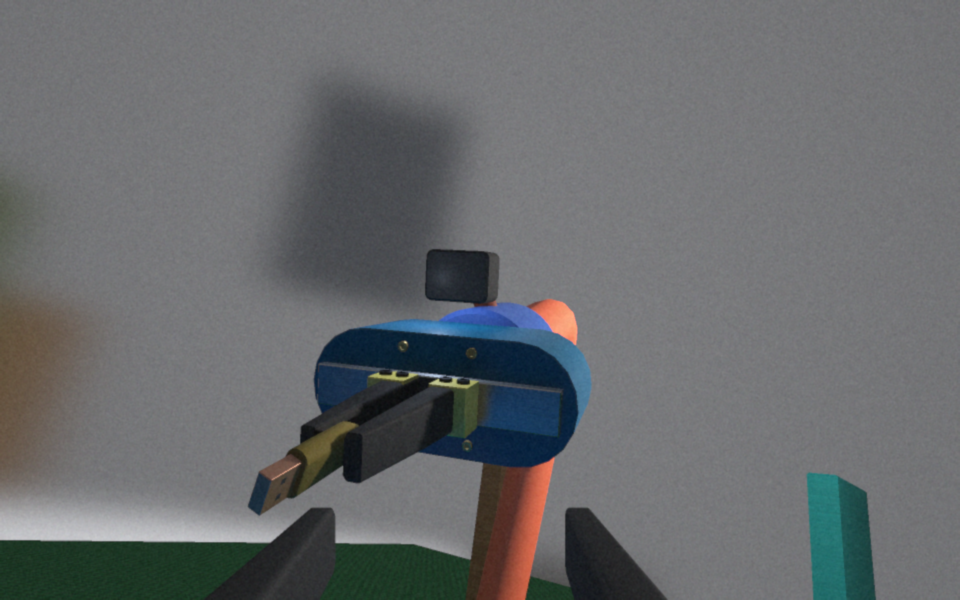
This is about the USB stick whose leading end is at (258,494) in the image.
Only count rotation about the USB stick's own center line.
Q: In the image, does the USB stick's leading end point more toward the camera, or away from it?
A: Toward
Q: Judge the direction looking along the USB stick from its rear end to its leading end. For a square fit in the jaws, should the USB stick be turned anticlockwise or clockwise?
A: Clockwise
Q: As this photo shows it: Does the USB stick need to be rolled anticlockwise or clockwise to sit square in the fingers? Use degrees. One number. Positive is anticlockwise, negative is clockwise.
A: 22.4
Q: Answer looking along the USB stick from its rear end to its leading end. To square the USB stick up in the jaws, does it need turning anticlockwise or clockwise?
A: Clockwise
